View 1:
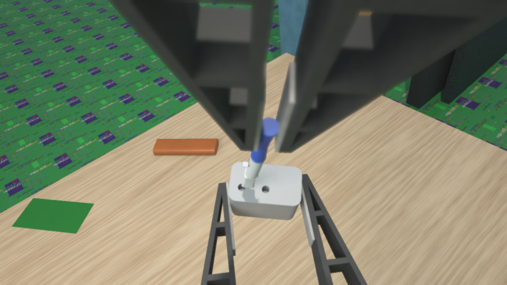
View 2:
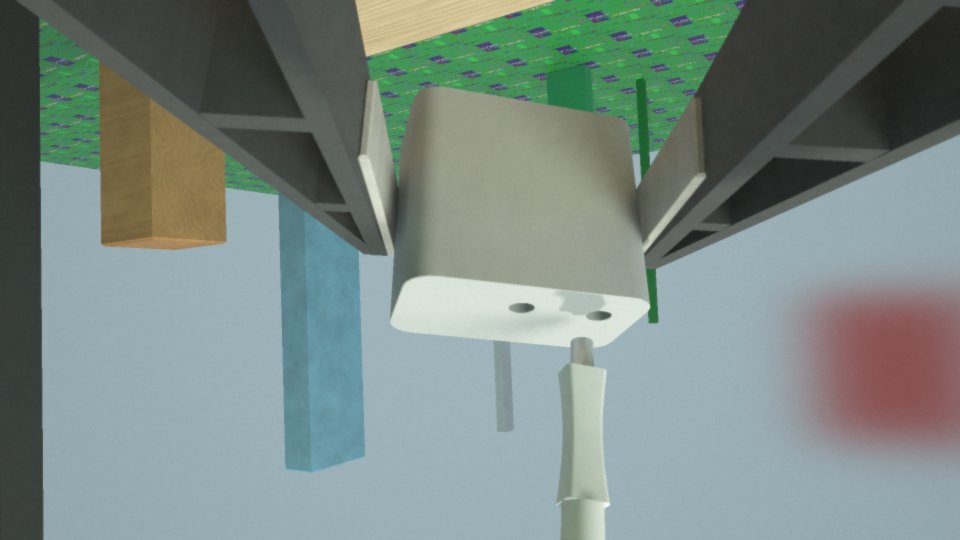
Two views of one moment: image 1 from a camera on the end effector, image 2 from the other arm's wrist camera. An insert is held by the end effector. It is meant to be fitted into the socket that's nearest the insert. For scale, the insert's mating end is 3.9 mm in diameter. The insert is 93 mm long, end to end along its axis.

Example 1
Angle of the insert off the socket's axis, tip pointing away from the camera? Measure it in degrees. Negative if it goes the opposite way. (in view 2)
+7
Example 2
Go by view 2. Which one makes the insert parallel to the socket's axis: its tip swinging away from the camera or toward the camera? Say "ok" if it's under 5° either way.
Toward
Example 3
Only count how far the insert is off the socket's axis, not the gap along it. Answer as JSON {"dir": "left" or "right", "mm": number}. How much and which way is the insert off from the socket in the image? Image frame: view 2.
{"dir": "left", "mm": 3.2}
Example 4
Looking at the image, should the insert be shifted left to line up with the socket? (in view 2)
No
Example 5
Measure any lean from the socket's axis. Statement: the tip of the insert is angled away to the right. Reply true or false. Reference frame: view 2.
true
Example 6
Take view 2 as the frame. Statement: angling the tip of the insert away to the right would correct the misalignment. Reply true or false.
false
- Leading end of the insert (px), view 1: (247, 184)
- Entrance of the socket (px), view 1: (241, 187)
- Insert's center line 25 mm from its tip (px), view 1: (251, 174)
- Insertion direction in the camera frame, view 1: [-0.01, 0.41, 0.91]
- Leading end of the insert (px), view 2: (581, 341)
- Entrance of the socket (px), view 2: (598, 316)
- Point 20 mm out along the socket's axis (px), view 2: (607, 430)
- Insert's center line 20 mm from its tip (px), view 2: (582, 456)
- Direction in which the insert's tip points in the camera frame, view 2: [0.07, -0.84, 0.54]
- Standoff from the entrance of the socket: 5.0 mm
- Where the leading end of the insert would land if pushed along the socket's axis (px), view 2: (580, 314)
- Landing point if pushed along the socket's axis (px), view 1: (247, 187)
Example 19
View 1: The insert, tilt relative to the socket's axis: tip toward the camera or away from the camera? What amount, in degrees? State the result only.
6° away
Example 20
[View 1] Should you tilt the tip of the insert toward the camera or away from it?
toward
